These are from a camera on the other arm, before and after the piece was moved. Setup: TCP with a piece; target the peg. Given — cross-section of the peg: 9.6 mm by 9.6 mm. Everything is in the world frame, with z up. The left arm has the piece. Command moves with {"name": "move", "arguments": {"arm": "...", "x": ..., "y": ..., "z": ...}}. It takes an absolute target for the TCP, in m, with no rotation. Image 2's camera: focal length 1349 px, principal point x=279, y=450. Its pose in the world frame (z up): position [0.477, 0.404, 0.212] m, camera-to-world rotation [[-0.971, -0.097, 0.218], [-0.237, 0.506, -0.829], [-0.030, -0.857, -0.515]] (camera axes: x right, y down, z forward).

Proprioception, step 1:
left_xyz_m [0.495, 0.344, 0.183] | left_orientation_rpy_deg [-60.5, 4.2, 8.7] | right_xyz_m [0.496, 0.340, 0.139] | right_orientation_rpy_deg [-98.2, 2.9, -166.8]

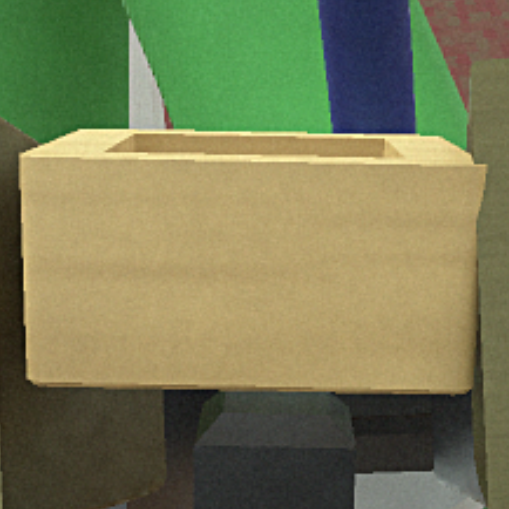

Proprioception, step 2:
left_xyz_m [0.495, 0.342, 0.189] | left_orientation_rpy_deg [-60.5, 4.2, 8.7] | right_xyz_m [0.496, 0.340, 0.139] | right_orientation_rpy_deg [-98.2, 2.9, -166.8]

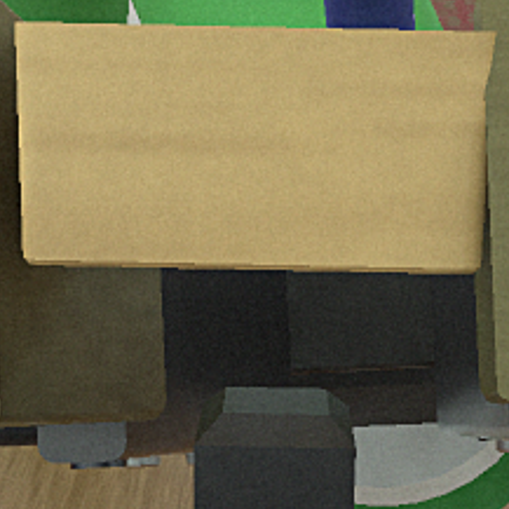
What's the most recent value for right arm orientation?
[-98.2, 2.9, -166.8]

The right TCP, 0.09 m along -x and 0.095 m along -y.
{"name": "move", "arguments": {"arm": "right", "x": 0.406, "y": 0.245, "z": 0.139}}
